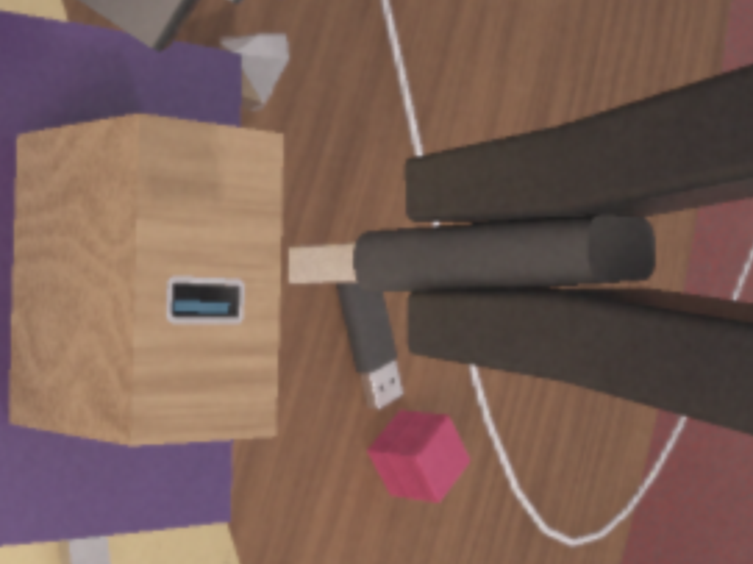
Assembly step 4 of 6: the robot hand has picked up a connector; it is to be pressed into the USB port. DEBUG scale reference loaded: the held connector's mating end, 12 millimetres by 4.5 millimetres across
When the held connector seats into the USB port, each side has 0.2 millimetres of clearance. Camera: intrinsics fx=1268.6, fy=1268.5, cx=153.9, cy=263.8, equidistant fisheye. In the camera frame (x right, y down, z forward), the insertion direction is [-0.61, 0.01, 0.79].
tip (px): (321, 264)
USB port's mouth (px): (206, 300)
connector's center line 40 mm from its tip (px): (591, 250)
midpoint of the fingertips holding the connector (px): (459, 255)
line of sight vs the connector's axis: 46 degrees
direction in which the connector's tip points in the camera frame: [-0.62, 0.04, 0.78]
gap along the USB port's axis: 21.1 mm
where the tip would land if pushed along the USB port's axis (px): (213, 266)
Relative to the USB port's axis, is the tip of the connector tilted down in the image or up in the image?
down
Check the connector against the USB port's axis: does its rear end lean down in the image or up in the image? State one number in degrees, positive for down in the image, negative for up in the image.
-2
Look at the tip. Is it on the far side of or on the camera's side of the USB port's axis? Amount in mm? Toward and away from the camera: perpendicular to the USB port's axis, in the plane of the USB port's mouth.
far side, 1.3 mm
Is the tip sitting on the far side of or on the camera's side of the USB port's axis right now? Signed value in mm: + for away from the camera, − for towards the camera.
+1.3
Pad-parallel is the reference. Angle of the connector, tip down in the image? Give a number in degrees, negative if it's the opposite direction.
+2
